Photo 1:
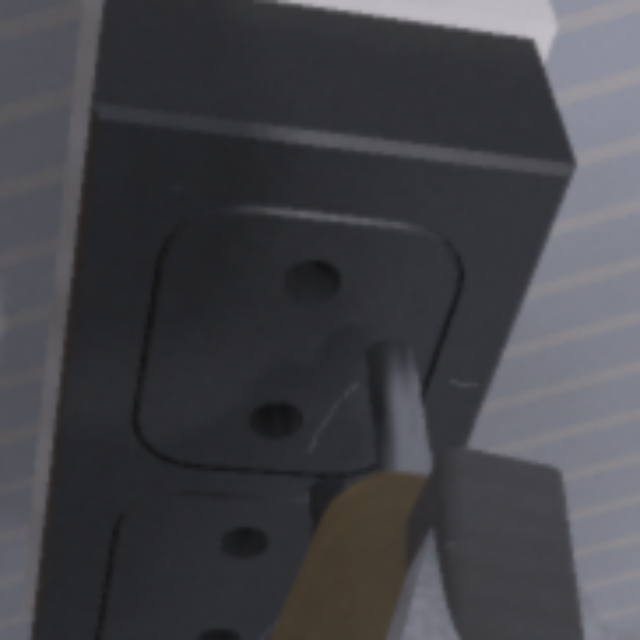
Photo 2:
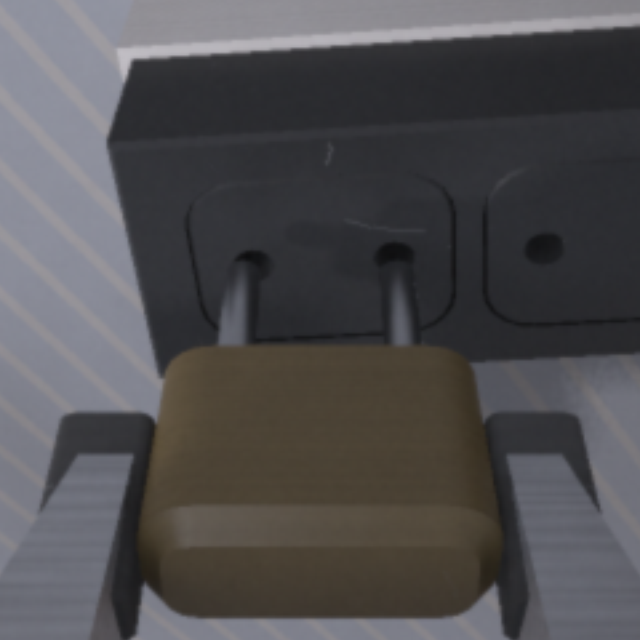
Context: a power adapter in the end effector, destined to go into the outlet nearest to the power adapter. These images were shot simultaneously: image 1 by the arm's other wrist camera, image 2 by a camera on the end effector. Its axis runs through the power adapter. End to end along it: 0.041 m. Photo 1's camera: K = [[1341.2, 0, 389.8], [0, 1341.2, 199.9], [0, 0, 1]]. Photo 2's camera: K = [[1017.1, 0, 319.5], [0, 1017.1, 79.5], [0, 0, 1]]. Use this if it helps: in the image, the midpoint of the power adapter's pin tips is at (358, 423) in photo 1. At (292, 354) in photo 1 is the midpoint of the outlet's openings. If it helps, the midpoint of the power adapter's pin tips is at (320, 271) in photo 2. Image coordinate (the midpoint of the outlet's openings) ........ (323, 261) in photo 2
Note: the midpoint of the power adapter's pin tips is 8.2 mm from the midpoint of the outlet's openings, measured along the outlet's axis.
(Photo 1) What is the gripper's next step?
Turn the power adapter 4 deg counterclockwise, as seen from its rear end. Shift the power adapter 6 mm left and 1 mm towards the camera. Then slide it straight in.
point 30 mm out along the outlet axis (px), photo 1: (309, 626)
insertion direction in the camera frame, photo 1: [-0.10, -0.63, 0.77]
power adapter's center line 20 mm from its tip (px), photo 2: (320, 397)
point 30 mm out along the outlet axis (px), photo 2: (324, 446)
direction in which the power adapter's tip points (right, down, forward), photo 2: [0.00, -0.52, 0.85]
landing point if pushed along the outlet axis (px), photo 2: (320, 228)
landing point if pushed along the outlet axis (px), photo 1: (351, 359)
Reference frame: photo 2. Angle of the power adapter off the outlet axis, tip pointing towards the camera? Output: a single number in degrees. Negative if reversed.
0
